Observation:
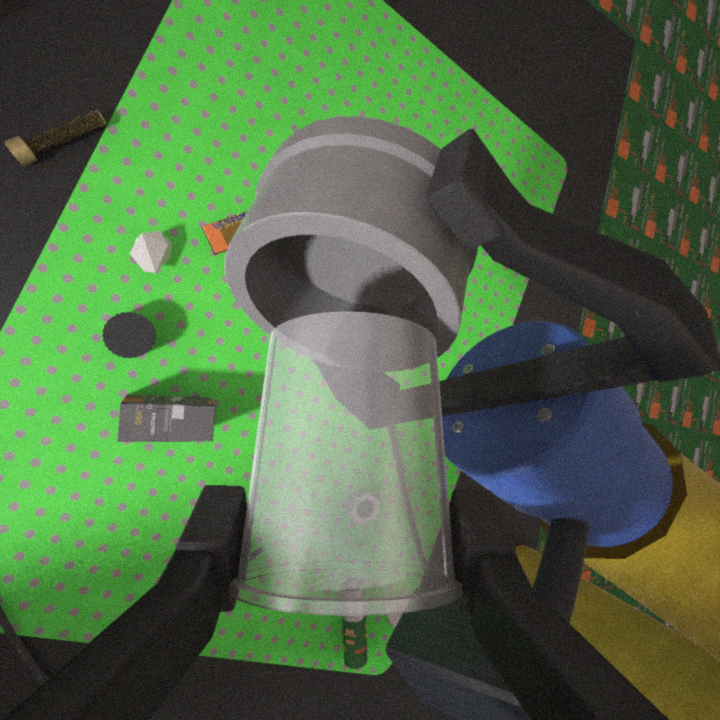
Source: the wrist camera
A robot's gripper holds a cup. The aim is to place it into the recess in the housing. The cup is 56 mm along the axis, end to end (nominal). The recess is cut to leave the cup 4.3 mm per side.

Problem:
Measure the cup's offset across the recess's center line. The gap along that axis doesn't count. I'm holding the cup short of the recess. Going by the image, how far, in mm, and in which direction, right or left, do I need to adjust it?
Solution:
6.1 mm, left
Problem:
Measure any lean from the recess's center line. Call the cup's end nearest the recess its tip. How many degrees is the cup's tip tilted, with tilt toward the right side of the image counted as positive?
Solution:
-15°
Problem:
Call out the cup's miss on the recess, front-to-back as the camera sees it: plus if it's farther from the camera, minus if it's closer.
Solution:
+3.1 mm
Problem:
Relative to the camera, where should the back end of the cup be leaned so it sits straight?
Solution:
Toward the camera
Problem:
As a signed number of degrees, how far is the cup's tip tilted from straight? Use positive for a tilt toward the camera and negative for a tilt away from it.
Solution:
+10°
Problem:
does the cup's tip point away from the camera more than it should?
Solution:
no
